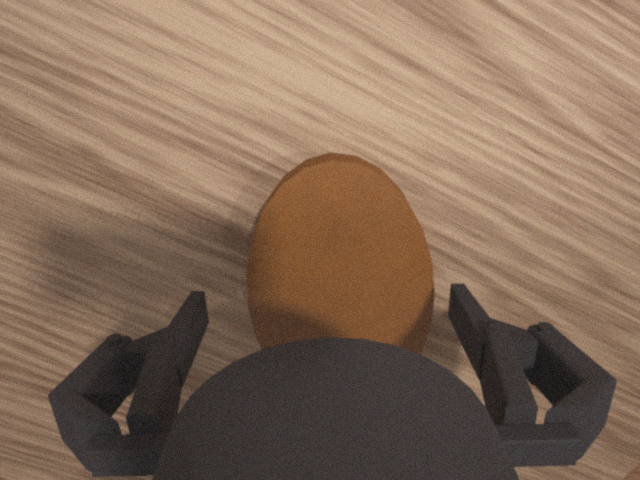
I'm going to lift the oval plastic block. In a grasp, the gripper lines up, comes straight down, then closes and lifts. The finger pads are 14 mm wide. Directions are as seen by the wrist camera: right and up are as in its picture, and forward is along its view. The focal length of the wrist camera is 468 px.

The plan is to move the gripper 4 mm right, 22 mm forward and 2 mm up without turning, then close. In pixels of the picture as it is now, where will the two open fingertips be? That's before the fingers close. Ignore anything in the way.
[227, 294] and [443, 288]

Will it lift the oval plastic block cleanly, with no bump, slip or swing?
Yes.
